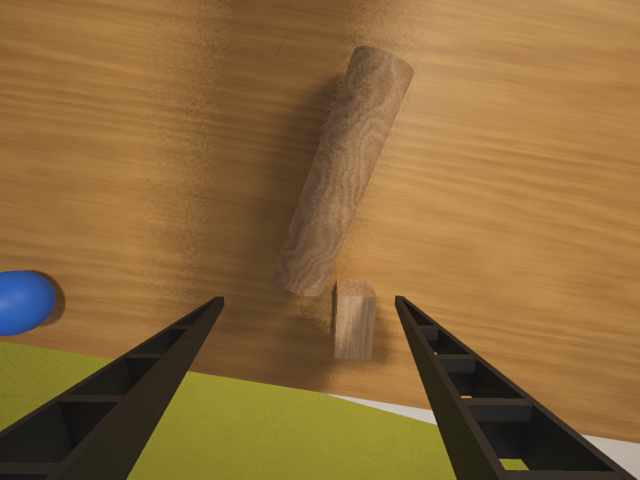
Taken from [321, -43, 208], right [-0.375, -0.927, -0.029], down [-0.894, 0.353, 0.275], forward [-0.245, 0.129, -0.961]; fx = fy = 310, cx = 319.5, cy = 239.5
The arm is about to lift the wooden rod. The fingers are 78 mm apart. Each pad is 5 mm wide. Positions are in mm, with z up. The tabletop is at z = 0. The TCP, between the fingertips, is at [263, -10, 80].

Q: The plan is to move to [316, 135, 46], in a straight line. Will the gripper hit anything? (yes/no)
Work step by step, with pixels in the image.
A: Path of the gripper's tip: [308, 300] to [47, 278]
Height above the table: 80 mm to 46 mm
Nothing is in the way.
Answer: no

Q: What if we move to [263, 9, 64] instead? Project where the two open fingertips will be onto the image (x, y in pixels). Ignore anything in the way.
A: [200, 299] and [352, 298]

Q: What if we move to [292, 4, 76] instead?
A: [170, 253] and [342, 251]
